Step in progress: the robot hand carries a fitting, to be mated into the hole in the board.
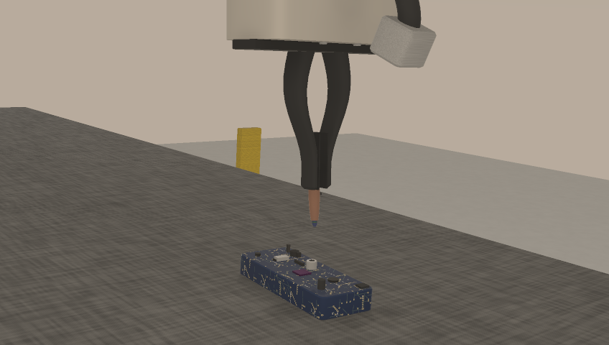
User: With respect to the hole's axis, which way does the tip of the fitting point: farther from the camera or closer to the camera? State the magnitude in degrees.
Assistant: Closer, 2°
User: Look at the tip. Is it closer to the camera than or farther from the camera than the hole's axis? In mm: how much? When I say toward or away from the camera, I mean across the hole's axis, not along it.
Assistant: Hard to tell from this view: somewhere between 11.0 mm closer and 1.0 mm closer. I'd look again from closer, or from another side.
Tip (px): [314, 226]
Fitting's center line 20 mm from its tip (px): [314, 197]
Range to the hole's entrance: 51.4 cm
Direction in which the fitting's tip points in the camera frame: [0.02, 0.99, 0.14]
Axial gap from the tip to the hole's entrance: 25.2 mm
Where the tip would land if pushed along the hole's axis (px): [312, 261]
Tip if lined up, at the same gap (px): [313, 225]
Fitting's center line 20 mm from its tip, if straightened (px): [316, 198]
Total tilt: 5°
